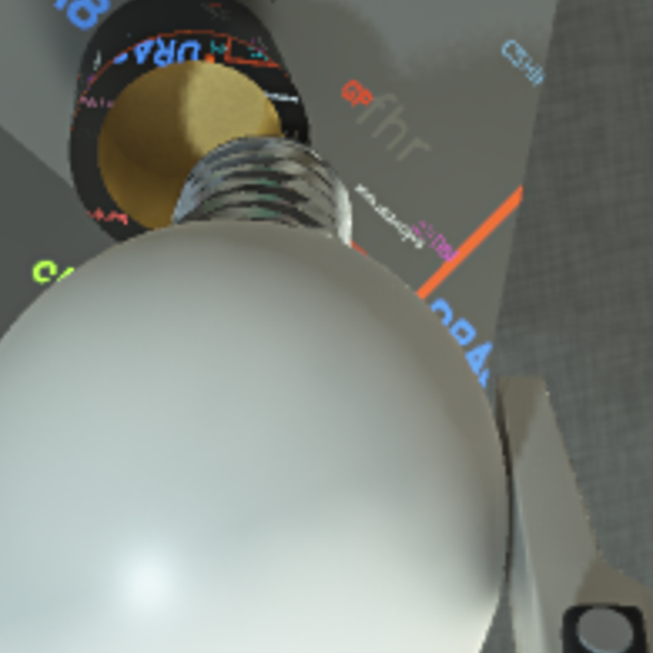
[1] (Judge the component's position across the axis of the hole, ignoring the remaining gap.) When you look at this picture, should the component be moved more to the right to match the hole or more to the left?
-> left

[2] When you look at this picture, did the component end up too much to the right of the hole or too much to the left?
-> right

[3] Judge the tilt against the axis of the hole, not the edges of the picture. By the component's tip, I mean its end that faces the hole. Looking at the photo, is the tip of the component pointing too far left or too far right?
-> It's pointing too far right.

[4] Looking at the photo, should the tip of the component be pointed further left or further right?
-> It should be pointed further left.

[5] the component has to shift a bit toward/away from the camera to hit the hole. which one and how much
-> toward, 10.0 mm

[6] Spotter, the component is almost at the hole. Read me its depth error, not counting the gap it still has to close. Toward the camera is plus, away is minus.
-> -10.0 mm

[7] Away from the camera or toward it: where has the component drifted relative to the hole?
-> Away from it

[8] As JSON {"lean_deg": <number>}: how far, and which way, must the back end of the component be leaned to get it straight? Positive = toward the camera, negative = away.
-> {"lean_deg": 8}
